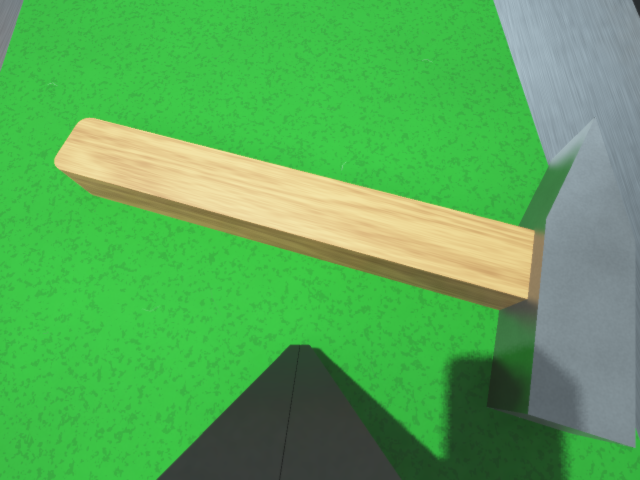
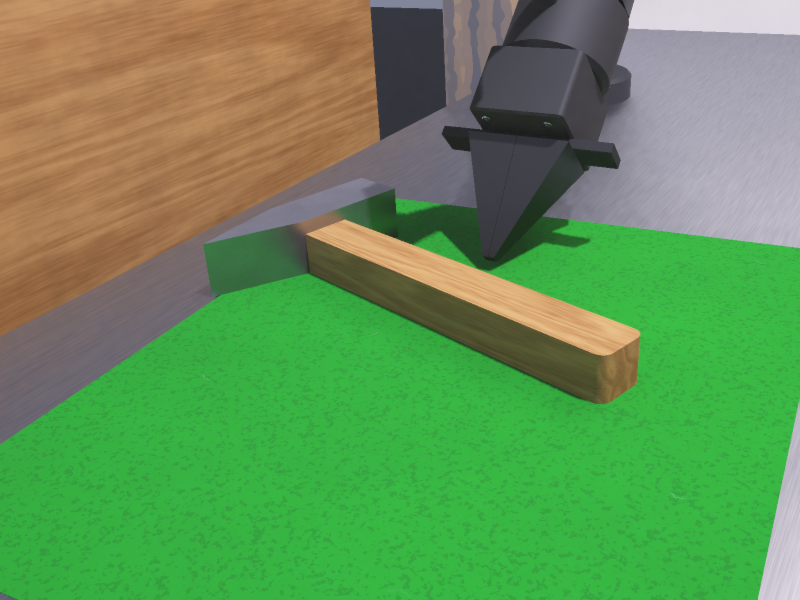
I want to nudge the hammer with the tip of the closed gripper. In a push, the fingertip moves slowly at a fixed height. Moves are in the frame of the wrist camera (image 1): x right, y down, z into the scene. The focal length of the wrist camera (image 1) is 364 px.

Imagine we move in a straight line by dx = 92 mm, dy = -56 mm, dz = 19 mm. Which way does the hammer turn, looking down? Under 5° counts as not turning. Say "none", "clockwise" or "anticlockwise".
clockwise

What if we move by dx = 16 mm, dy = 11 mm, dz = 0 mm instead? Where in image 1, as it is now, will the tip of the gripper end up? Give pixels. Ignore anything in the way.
(343, 379)
